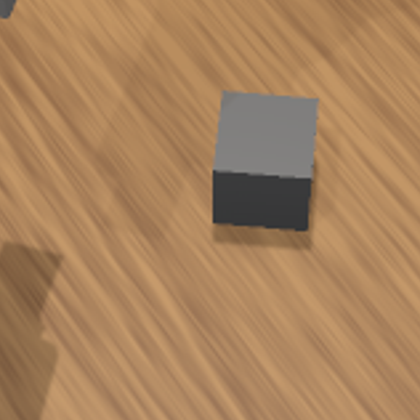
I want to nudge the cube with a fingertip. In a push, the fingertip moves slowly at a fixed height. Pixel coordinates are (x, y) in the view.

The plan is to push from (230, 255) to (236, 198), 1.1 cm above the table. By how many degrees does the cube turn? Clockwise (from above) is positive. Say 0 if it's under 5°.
16
